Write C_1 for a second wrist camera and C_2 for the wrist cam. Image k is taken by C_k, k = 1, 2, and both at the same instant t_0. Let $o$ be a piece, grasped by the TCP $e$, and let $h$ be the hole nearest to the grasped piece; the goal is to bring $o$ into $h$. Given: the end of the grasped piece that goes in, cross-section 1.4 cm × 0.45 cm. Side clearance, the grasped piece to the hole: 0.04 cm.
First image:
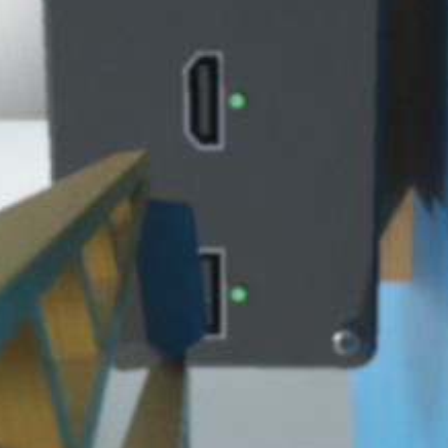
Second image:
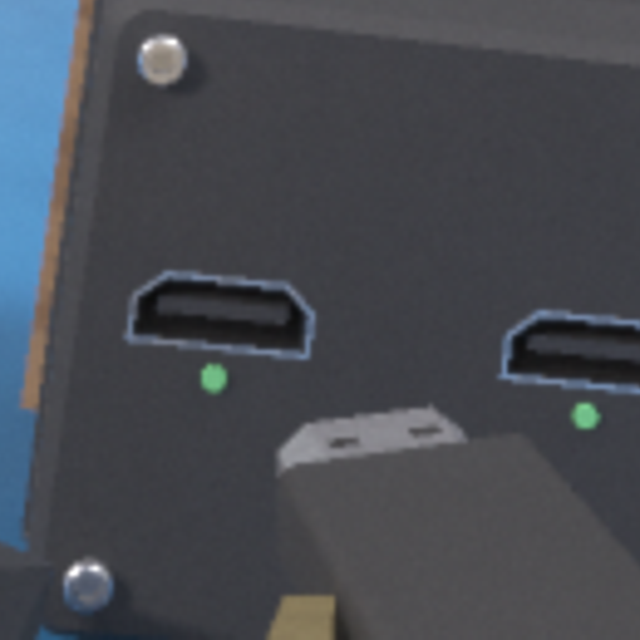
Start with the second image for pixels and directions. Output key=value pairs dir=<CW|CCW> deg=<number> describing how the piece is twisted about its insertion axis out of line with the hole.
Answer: dir=CCW deg=8.4
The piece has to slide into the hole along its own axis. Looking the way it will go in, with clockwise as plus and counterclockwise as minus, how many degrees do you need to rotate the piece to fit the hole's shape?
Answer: +8.4°
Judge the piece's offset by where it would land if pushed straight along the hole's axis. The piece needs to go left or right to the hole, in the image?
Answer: Left
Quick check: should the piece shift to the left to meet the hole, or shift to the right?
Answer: It should shift to the left.
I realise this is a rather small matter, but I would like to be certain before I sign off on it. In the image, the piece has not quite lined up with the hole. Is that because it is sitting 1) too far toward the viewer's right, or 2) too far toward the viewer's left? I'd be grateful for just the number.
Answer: 1
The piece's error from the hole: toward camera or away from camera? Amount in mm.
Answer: Away from camera, 2.2 mm.
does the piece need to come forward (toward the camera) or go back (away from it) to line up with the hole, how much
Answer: forward, 2.2 mm
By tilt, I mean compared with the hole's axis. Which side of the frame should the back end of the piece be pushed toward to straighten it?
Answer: Left
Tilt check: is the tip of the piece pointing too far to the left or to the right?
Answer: left
